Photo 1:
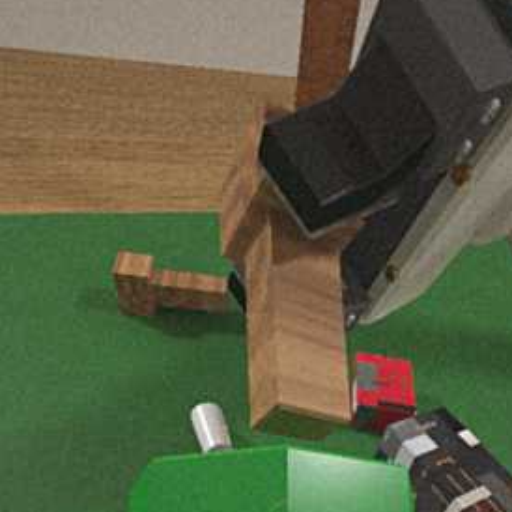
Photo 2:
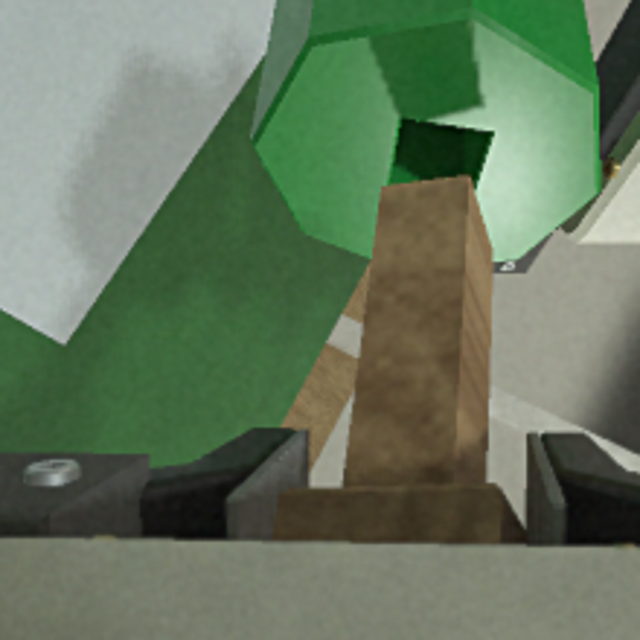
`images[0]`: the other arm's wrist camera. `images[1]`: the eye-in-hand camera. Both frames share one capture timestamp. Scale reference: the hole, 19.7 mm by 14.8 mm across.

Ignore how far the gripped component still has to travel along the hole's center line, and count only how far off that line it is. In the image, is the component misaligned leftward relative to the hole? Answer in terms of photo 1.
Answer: No

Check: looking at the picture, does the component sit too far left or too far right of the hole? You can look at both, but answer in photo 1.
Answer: Too far right

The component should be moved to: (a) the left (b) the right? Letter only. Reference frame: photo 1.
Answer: a

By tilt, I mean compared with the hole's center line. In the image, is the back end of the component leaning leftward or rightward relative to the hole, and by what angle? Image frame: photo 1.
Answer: Leftward, 2°

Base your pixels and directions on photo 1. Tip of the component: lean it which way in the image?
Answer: Left

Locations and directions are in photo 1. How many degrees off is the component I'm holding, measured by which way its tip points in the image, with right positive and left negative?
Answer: 2°

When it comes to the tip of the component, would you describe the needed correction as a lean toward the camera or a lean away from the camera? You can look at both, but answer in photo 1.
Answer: Away

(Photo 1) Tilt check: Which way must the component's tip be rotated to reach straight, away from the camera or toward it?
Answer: The tip must be rotated 3° away from the camera.

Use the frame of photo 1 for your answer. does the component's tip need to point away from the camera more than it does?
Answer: yes
